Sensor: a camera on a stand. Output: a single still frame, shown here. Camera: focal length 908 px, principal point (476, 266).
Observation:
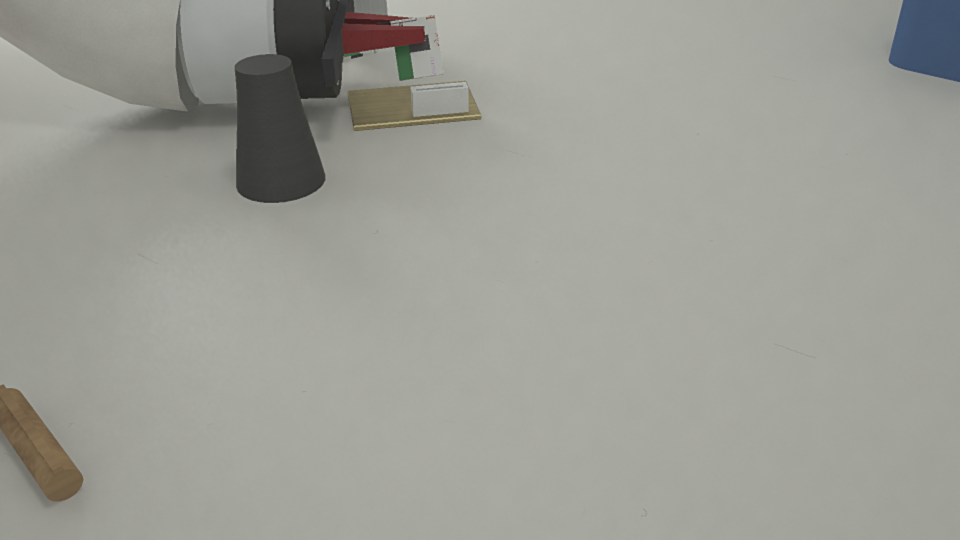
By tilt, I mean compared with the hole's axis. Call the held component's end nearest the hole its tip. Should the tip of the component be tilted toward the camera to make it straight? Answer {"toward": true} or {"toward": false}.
{"toward": false}

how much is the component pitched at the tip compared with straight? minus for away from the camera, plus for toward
+33°

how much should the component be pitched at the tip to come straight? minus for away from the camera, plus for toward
-33°

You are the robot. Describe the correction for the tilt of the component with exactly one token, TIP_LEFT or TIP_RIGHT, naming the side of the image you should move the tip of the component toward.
TIP_LEFT

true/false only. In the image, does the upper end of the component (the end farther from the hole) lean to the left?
true

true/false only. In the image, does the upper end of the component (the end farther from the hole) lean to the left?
true

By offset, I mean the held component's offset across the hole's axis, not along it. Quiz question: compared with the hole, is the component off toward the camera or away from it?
Away from it

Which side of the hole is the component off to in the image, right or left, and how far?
Left, 9.2 mm
